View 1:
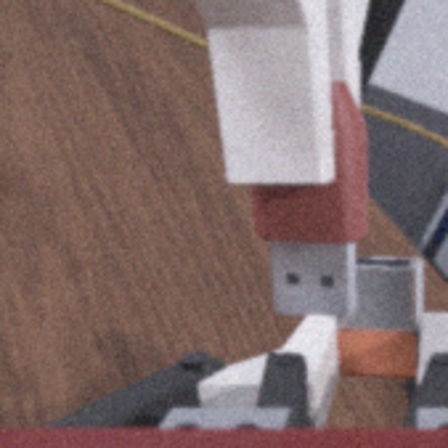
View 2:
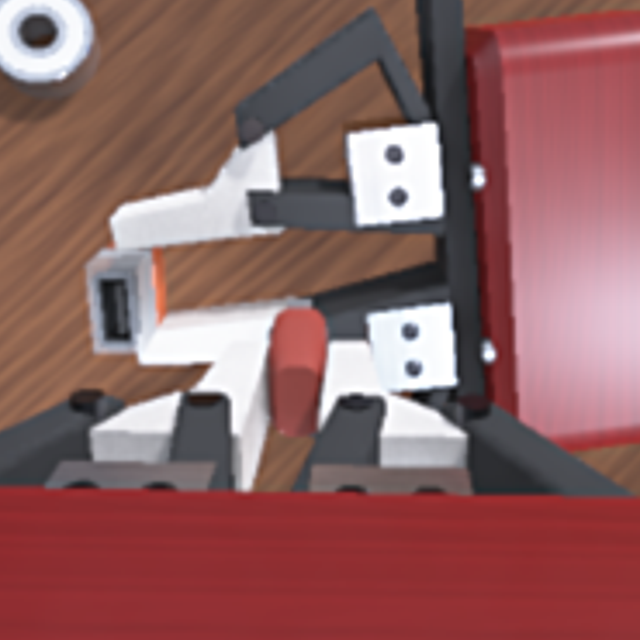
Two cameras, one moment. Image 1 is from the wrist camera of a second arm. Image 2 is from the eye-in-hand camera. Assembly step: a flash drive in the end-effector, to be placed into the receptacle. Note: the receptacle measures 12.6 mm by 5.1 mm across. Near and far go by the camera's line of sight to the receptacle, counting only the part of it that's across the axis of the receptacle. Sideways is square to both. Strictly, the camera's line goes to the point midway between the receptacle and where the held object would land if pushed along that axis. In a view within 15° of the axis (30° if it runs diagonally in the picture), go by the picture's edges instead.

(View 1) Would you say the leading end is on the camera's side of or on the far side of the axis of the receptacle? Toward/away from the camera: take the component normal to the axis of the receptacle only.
Camera's side

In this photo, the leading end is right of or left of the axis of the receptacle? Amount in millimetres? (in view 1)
11 mm left

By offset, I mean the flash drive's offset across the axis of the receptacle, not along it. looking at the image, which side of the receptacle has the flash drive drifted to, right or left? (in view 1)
left

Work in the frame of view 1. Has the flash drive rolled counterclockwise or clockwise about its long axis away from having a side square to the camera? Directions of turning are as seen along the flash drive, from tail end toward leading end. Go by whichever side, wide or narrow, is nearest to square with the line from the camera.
Clockwise

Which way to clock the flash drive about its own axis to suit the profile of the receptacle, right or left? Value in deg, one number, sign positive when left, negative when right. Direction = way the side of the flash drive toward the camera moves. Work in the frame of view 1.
0
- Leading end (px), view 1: (315, 310)
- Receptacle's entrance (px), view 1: (379, 262)
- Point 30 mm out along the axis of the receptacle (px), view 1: (375, 107)
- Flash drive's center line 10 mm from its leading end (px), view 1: (313, 248)
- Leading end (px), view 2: (300, 330)
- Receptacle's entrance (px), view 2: (115, 310)
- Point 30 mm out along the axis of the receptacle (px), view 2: (65, 373)
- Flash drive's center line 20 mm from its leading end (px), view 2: (298, 368)
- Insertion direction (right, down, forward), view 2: [-0.02, -0.34, 0.94]
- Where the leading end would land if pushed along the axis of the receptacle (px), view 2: (300, 329)
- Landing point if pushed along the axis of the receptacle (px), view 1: (316, 312)

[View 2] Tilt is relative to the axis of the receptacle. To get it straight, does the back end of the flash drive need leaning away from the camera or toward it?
Away from the camera

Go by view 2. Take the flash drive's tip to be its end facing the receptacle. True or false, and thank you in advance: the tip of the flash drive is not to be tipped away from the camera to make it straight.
True

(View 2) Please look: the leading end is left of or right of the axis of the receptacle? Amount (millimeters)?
32 mm right

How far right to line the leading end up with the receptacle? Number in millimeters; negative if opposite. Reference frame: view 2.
-32
